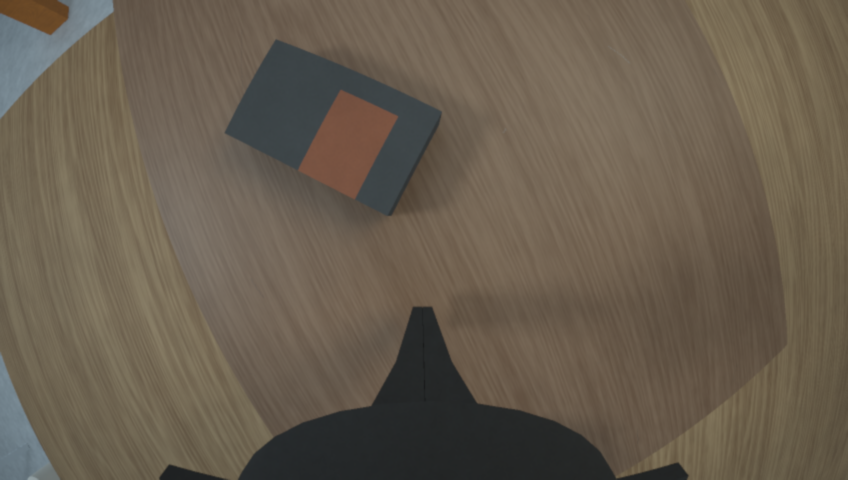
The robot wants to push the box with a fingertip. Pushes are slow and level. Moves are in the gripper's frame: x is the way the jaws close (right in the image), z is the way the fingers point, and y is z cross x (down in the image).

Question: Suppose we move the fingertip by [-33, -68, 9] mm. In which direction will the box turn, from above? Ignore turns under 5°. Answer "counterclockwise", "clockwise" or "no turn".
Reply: counterclockwise
